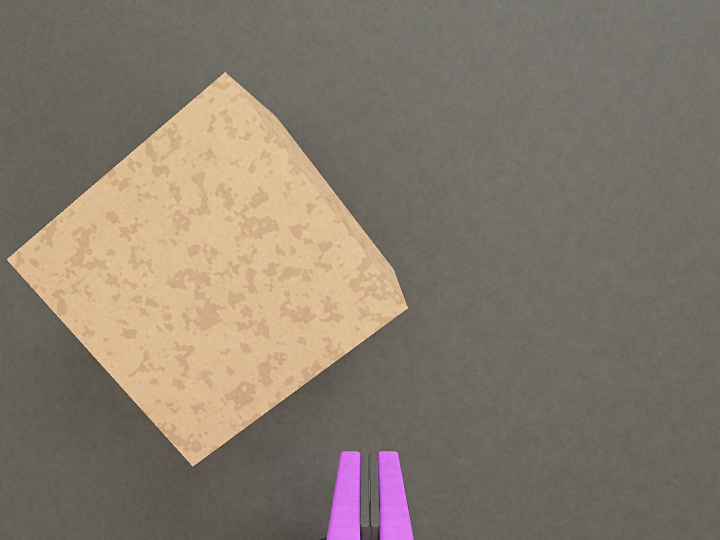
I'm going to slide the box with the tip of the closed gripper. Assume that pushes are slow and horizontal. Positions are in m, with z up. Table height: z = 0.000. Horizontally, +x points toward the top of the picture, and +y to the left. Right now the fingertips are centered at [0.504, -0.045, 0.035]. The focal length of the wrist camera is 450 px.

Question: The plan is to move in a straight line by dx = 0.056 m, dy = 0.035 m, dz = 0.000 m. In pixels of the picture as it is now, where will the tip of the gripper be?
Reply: [233, 270]

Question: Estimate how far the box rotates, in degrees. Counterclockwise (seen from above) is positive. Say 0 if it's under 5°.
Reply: 0
